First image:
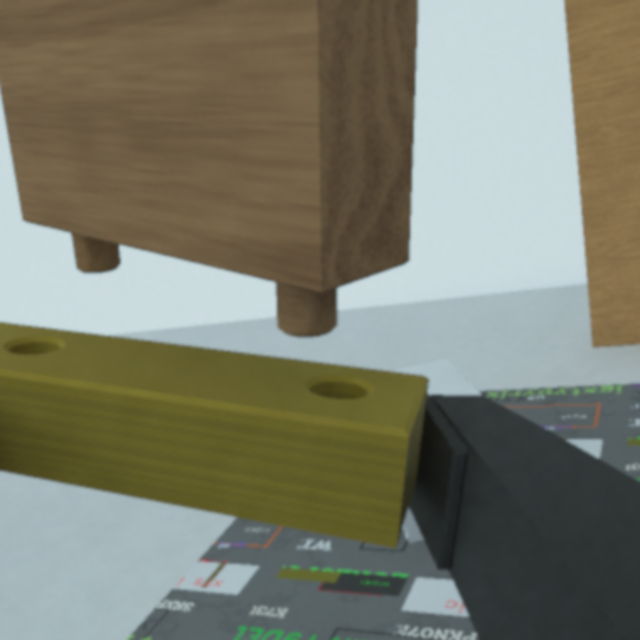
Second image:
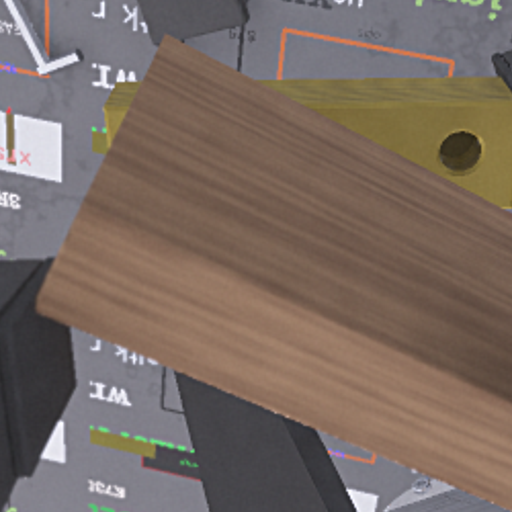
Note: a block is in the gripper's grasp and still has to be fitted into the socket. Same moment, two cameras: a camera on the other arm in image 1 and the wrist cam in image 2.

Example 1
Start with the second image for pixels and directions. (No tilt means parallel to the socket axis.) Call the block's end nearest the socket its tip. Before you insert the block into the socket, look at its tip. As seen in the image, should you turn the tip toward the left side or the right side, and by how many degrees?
The left side, 3.8 degrees

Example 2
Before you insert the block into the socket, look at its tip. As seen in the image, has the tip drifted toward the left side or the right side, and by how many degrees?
The right side, 3.8 degrees

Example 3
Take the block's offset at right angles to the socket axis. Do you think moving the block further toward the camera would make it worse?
Yes

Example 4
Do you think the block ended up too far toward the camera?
Yes

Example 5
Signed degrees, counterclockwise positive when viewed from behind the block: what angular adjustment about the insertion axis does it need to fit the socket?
+28.9

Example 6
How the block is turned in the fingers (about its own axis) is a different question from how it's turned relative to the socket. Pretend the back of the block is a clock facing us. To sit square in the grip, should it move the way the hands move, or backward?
It should move backward, 29.1°.

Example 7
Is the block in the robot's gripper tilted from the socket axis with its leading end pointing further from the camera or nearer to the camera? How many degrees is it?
nearer, 3.5°

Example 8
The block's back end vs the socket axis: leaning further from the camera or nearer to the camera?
further

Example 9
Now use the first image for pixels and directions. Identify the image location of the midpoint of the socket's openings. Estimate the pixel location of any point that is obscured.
(177, 364)

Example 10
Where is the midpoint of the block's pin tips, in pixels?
(188, 294)

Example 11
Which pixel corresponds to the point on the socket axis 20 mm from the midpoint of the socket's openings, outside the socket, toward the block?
(175, 224)

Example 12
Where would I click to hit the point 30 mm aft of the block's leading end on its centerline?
(168, 70)

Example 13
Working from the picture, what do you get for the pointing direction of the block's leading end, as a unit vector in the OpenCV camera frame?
[0.06, 0.91, 0.42]

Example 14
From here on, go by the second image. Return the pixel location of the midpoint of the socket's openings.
(332, 155)

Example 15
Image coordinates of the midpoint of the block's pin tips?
(333, 148)

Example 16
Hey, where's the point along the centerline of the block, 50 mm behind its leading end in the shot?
(332, 314)

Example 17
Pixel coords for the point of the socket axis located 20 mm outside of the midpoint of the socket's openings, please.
(338, 199)

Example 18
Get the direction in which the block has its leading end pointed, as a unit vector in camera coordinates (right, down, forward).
[-0.01, -0.51, 0.86]

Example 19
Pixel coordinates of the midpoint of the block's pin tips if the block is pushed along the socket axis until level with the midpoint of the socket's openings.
(330, 130)

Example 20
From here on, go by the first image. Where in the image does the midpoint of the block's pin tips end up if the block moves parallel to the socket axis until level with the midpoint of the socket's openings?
(188, 354)
